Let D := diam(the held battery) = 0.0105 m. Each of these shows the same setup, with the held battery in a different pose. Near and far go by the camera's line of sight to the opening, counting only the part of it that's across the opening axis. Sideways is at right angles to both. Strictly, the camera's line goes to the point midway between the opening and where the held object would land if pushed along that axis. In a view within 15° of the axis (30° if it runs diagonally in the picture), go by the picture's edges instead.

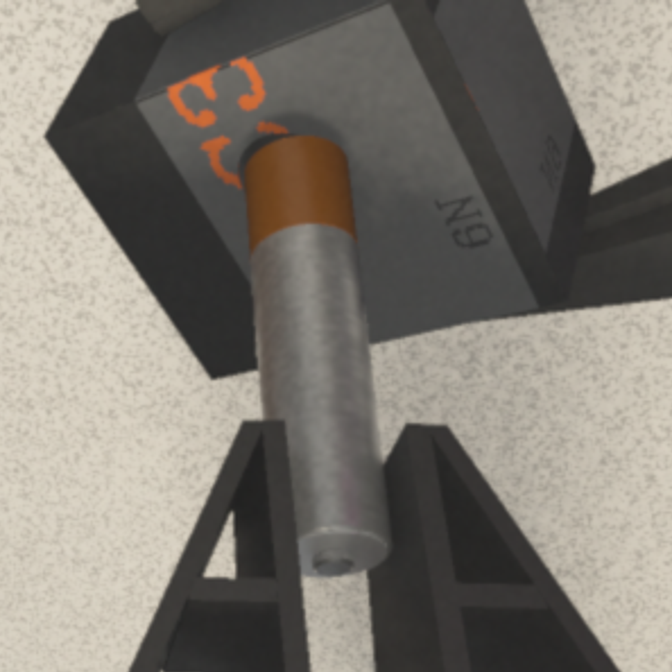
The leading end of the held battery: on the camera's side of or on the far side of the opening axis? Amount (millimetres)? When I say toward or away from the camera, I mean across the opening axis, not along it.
3.5 mm to the camera's side
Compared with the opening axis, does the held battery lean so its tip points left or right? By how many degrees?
21° left
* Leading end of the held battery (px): (295, 168)

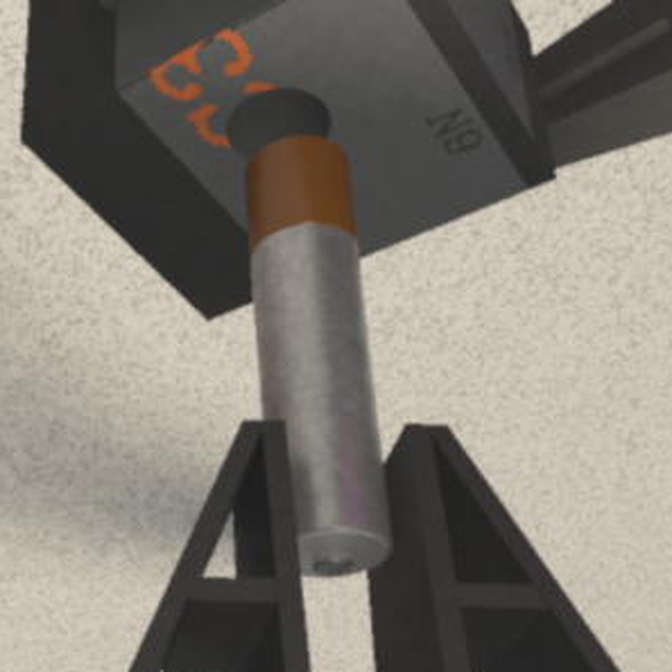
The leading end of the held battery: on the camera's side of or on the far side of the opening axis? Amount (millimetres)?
1.7 mm to the camera's side
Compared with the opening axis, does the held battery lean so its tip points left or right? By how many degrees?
1° left
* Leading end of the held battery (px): (295, 168)

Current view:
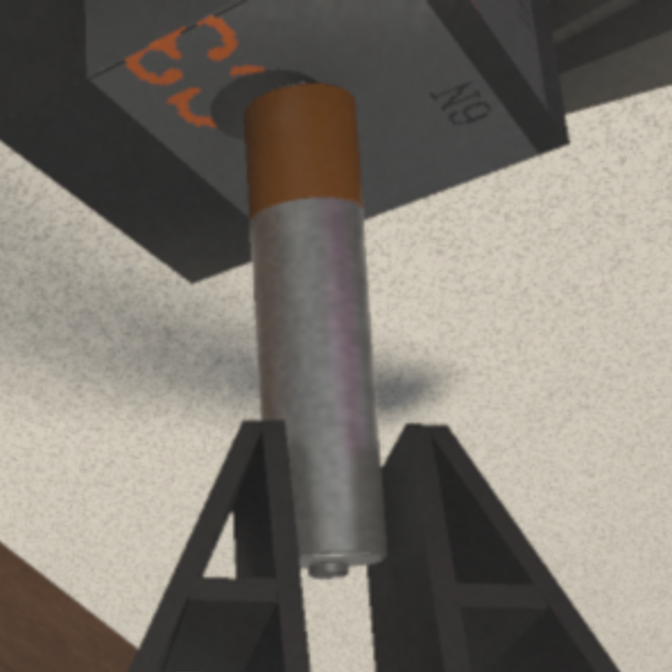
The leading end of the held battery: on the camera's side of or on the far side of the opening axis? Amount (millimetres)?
0.9 mm to the camera's side
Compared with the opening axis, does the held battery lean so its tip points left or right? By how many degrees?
1° right
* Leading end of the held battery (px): (298, 105)

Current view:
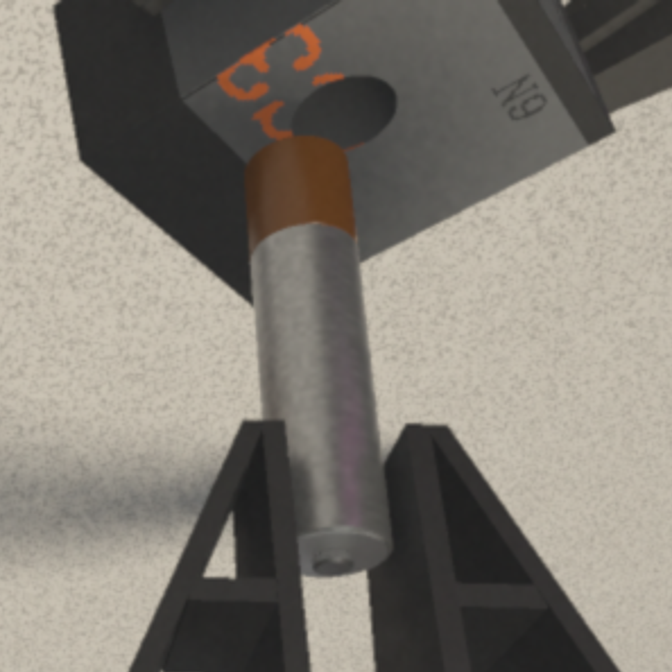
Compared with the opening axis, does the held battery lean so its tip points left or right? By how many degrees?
7° right
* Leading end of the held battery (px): (295, 168)

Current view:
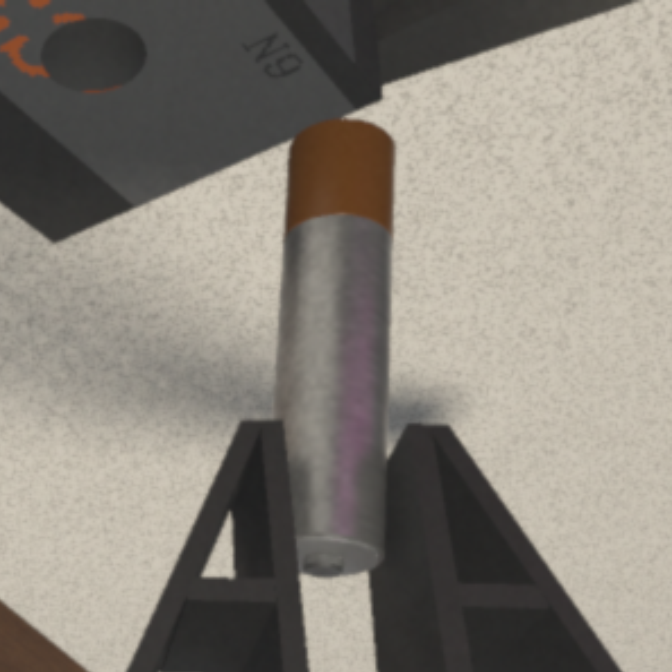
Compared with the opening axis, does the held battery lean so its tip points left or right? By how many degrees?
6° right
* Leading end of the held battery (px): (341, 148)

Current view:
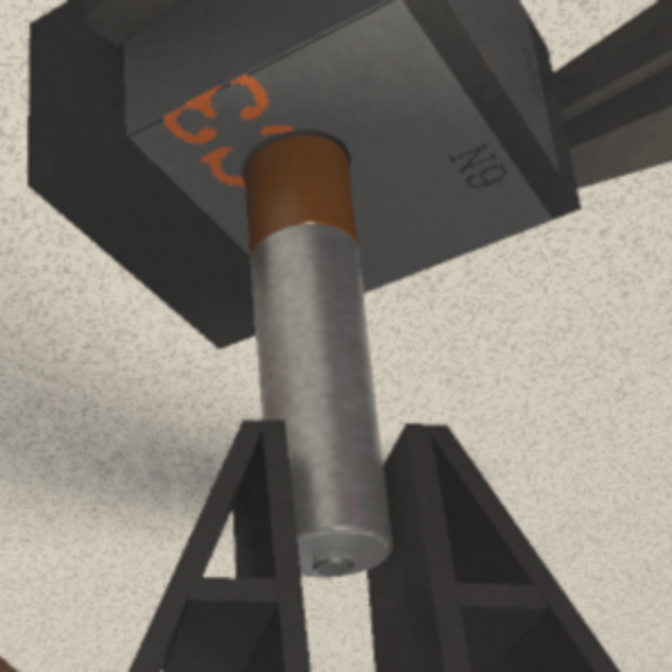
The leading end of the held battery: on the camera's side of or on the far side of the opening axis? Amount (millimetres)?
0.0 mm
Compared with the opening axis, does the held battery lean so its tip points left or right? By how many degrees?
0°
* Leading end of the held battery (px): (295, 168)
